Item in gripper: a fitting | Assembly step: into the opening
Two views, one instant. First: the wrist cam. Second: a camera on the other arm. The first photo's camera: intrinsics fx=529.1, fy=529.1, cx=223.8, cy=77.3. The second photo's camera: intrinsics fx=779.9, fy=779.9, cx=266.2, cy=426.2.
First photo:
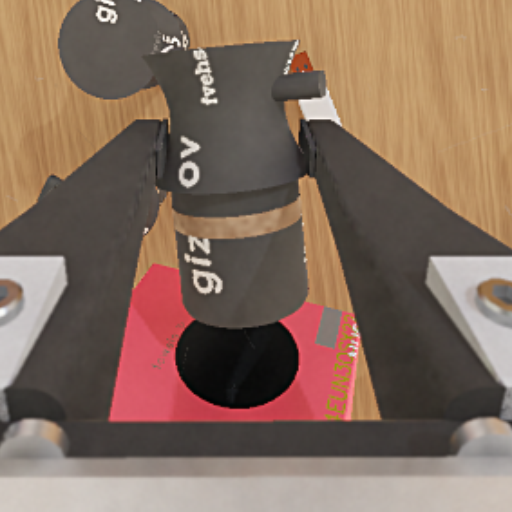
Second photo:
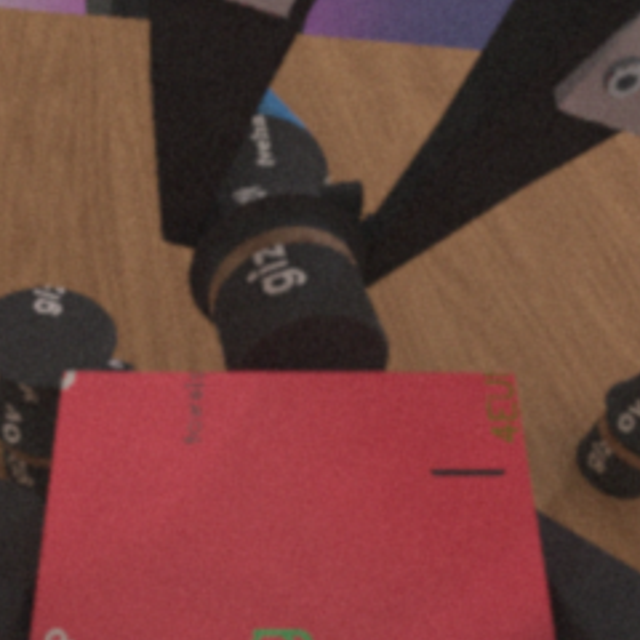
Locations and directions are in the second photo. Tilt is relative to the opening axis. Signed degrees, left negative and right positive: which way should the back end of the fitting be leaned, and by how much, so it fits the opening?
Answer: +12°

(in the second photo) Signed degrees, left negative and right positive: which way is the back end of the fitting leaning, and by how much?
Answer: -12°

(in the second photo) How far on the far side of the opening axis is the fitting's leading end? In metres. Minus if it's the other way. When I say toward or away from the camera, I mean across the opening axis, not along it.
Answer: 0.0016

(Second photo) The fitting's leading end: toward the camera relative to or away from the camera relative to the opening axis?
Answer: away

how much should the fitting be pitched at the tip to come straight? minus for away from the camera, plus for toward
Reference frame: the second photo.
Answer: -14°

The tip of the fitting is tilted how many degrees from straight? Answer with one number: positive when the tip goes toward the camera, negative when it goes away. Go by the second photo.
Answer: +14°

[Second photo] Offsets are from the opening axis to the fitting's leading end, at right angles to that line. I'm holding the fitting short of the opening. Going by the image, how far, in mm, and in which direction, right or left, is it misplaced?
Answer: 1.3 mm, right

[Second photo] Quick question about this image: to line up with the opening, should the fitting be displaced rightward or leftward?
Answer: It should be displaced leftward.
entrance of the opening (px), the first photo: [237, 352]
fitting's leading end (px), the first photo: [245, 297]
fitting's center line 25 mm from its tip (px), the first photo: [234, 189]
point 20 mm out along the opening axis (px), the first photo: [238, 283]
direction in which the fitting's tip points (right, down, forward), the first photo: [0.10, 0.99, 0.02]
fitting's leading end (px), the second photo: [311, 374]
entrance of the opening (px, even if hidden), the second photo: [306, 450]
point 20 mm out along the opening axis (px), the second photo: [303, 346]
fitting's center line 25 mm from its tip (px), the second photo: [281, 284]
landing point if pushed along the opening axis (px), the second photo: [314, 454]
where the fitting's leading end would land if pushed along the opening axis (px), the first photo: [244, 349]

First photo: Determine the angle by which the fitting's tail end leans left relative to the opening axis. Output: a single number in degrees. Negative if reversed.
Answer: 7

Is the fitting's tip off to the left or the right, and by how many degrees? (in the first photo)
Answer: The right, 7°
